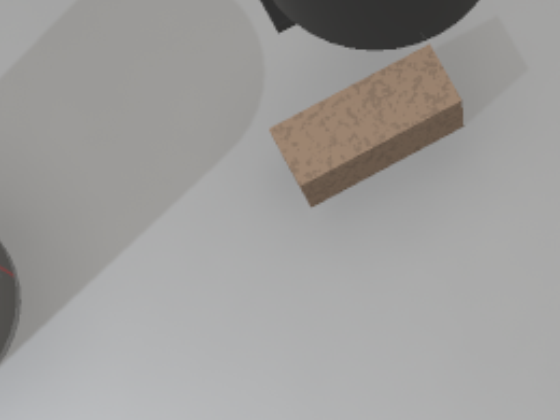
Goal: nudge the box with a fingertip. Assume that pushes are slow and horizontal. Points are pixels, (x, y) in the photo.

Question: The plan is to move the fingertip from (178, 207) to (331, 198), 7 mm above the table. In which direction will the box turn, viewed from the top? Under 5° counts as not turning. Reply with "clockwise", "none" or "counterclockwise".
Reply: counterclockwise
